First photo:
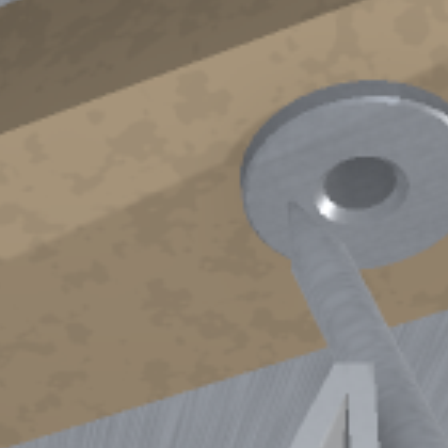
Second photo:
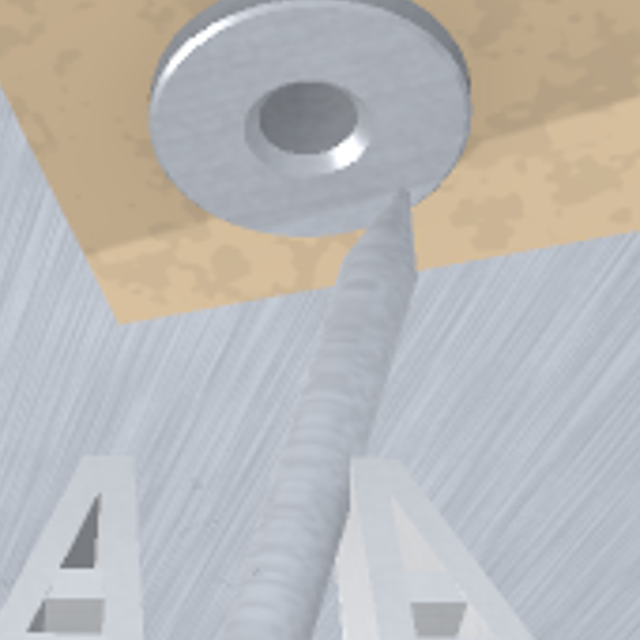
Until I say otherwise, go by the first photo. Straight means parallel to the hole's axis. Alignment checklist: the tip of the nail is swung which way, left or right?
left
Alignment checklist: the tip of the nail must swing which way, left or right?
right
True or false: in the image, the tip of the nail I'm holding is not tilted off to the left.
False
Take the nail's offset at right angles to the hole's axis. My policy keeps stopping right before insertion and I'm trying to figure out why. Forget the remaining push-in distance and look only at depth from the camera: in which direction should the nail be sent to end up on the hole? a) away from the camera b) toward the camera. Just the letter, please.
a
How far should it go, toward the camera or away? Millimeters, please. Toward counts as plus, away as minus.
-3.1 mm
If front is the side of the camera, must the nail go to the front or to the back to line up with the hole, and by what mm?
To the back, 3.1 mm.
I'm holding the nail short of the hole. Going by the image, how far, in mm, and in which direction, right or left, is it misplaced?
6.5 mm, left
